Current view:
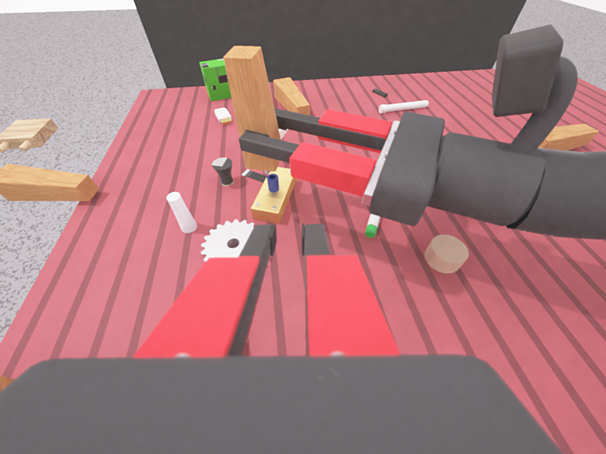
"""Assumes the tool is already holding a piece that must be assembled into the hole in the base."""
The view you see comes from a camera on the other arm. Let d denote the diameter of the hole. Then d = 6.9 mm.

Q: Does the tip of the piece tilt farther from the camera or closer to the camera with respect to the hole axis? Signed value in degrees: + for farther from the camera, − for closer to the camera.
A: +1.8
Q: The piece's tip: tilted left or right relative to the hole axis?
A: Right
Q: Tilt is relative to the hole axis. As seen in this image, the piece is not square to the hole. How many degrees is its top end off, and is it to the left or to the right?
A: 3.6 degrees, to the left
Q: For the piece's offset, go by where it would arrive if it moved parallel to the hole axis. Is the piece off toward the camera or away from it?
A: away
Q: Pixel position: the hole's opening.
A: [272, 176]
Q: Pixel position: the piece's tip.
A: [267, 172]
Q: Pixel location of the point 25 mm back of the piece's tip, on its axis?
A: [263, 152]
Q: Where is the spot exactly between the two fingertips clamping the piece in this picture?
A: [255, 127]
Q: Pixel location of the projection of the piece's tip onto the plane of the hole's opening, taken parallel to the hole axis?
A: [268, 175]
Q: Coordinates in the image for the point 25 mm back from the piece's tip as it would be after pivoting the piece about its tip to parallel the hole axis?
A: [265, 151]
